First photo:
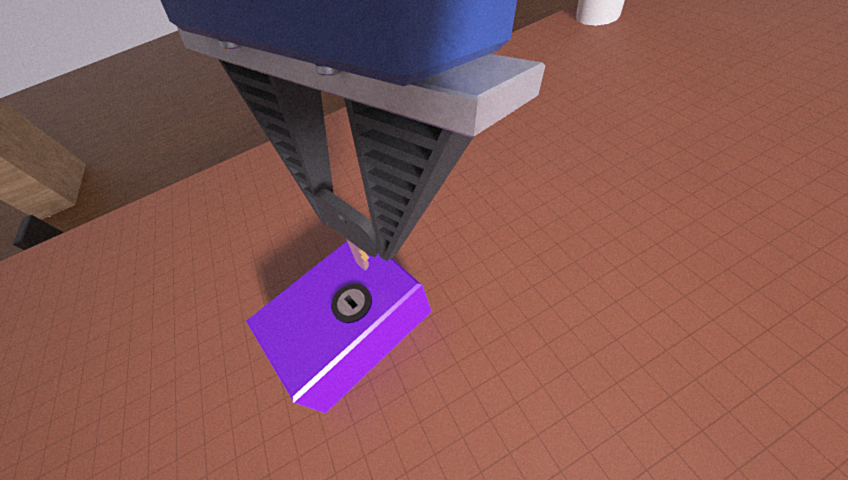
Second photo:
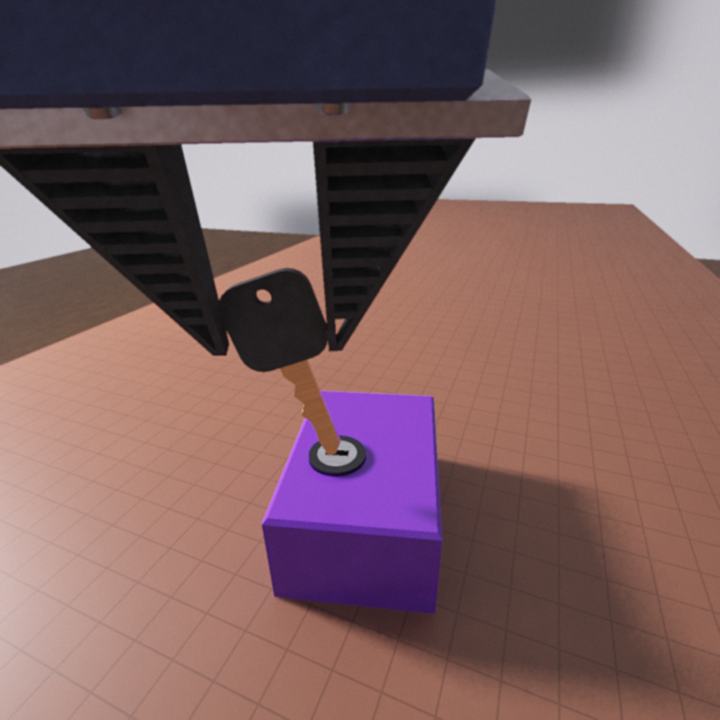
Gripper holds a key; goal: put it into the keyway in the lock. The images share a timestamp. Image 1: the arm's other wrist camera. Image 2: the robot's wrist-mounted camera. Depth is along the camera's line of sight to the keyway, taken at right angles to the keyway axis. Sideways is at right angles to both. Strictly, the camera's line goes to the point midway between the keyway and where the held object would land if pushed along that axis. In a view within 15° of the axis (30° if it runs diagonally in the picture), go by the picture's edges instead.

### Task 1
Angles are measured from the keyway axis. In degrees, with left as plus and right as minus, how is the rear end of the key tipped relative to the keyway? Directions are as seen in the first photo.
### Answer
-2°

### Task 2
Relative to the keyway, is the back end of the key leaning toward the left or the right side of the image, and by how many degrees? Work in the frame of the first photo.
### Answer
Toward the right side, 2 degrees

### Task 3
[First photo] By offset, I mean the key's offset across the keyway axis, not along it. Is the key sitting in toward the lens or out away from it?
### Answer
out

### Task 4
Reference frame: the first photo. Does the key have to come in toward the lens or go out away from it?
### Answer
in

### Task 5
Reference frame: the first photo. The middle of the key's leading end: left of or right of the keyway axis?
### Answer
Right

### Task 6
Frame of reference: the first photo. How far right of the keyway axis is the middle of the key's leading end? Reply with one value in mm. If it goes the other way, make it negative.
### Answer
14

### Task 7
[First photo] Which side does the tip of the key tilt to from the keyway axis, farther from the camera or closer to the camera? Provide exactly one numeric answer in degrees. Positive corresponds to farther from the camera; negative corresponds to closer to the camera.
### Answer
17

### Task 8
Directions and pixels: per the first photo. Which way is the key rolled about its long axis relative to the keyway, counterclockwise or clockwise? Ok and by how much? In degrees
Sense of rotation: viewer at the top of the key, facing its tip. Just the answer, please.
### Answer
Counterclockwise, 10°

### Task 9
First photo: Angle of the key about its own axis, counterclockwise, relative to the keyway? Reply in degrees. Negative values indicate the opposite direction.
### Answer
10

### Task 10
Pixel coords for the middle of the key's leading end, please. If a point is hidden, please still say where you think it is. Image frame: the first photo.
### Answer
[365, 267]

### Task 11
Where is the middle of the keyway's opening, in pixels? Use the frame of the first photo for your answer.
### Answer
[351, 301]

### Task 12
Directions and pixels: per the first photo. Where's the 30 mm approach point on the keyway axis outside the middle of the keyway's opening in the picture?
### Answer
[325, 270]

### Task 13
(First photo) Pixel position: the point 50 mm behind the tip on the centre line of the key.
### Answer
[346, 215]

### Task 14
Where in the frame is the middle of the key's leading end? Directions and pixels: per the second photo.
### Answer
[331, 452]

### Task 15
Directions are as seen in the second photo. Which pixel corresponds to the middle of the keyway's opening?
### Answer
[337, 452]

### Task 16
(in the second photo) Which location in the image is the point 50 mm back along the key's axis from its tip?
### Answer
[264, 297]

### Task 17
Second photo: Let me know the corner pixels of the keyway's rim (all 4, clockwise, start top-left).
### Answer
[326, 449], [349, 450], [348, 456], [324, 454]

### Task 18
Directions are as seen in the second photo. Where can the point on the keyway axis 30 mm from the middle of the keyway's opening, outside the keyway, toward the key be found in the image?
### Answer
[332, 375]

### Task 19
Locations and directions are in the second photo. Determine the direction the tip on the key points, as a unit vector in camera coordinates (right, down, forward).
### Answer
[0.31, 0.86, 0.41]

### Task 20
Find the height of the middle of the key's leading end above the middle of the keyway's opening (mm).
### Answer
12 mm

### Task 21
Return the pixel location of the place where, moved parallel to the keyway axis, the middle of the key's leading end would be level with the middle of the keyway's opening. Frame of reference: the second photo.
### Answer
[333, 483]

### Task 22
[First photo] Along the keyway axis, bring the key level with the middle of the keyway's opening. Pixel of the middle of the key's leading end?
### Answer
[372, 279]

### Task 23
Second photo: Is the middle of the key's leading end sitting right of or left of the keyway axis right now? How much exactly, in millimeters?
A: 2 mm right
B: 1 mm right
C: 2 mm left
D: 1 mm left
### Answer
C

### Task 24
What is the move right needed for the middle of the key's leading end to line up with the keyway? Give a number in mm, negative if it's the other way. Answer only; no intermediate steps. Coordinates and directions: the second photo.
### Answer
2
